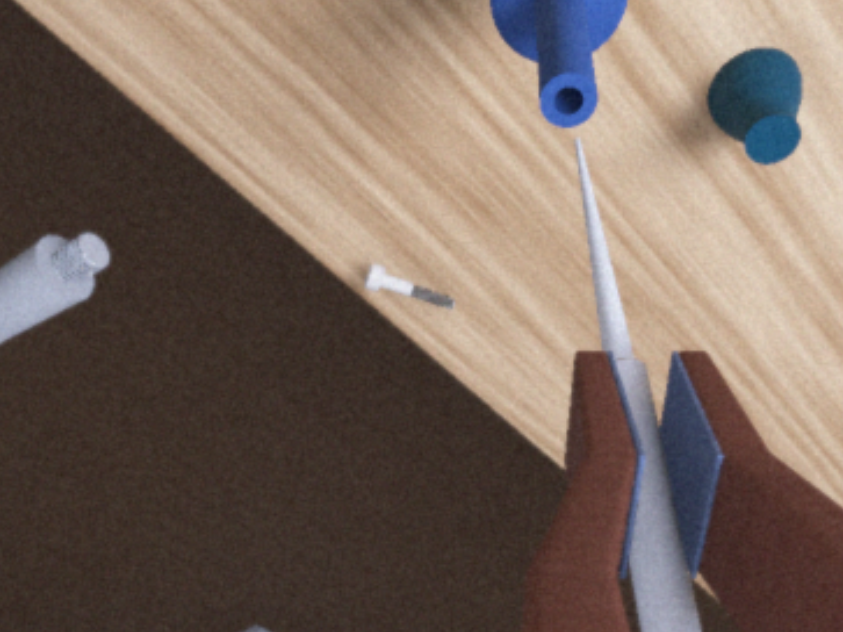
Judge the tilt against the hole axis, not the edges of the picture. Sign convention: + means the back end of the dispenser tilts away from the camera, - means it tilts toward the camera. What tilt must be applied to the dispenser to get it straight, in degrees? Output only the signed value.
-18
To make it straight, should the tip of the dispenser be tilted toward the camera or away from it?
The tip should be tilted 18° away from the camera.
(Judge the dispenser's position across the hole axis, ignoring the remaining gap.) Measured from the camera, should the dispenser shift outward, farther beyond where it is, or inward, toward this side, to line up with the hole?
Outward
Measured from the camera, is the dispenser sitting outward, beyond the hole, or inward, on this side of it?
Inward
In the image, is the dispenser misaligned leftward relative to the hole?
No
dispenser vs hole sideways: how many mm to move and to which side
1 mm, left
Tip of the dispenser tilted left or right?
Left
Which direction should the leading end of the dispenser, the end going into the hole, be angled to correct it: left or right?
right
